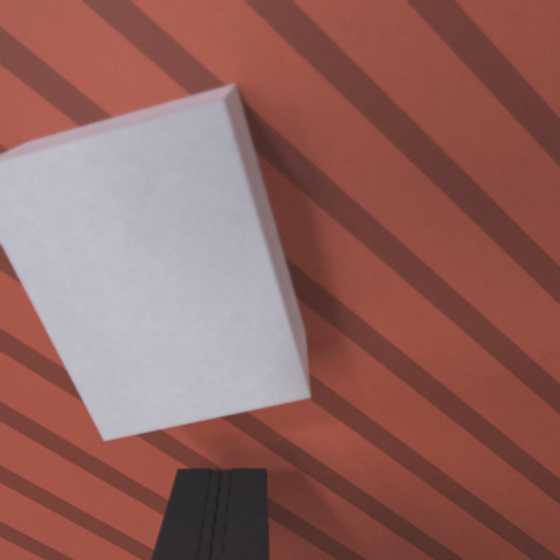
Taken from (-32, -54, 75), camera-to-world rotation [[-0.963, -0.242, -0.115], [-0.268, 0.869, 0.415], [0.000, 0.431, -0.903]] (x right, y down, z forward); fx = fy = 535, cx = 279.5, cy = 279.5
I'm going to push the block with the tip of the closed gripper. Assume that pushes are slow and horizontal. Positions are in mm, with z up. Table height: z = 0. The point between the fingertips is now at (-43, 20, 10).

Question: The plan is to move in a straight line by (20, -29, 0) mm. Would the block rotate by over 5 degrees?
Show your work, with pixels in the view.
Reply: The push goes from (225, 510) to (132, 343).
In the view, it goes mostly up.
The center of mass is at (167, 267). Projected to the push's height, it's at (165, 271).
The push's line passes left of the center of mass.
Pushing up, left of the center of mass, turns it clockwise.
Answer: Yes

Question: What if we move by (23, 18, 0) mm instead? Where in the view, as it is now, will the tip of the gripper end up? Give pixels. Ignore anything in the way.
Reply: (78, 553)

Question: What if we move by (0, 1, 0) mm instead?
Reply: (223, 515)

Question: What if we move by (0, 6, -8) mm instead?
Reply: (221, 497)
